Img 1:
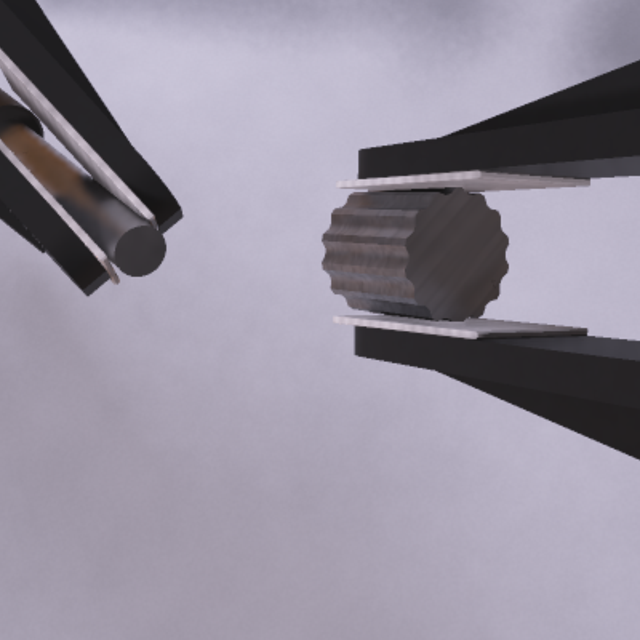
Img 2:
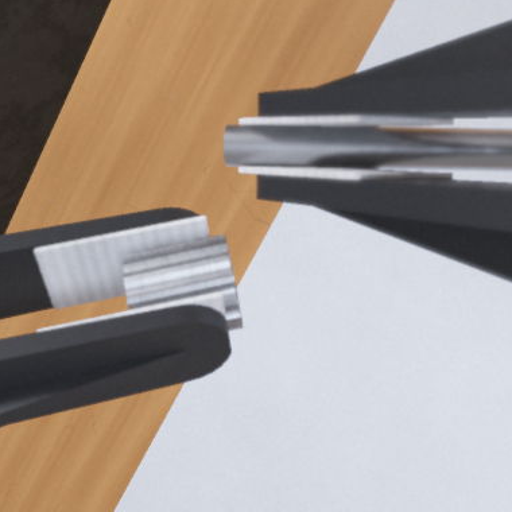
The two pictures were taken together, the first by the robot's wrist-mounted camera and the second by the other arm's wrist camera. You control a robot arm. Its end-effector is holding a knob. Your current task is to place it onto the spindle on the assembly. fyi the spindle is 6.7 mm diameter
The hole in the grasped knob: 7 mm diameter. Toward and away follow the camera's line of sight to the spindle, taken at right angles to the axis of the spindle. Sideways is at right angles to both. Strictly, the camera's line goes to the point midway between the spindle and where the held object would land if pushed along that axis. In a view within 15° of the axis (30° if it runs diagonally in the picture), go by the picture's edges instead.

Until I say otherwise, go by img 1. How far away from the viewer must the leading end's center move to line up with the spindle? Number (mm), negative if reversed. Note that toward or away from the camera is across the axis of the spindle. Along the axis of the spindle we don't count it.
-27.7
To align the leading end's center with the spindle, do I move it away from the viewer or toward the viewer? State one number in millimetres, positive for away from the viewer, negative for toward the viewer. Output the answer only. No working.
-27.7
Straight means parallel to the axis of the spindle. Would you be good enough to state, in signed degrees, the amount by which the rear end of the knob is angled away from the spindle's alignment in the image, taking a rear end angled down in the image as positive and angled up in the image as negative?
-15°
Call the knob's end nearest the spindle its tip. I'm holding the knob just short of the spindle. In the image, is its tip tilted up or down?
Down
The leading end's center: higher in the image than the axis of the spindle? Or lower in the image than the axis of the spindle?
higher
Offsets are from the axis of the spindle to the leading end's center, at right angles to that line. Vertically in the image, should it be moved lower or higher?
Lower
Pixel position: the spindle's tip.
[140, 251]
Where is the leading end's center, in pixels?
[373, 250]
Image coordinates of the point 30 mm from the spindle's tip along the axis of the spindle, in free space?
[250, 345]
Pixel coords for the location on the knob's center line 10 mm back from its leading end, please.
[418, 253]
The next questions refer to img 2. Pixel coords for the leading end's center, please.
[234, 280]
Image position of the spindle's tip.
[227, 145]
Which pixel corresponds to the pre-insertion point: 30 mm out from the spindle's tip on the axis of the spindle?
[45, 142]
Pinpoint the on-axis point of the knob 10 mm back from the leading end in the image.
[179, 292]
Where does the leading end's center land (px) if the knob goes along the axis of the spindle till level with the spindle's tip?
[248, 281]
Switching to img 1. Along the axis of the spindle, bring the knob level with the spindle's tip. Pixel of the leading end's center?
[363, 244]
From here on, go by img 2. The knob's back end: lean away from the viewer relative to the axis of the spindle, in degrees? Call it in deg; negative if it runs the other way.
-10
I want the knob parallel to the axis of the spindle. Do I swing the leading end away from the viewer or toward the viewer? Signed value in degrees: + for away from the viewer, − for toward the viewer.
-10
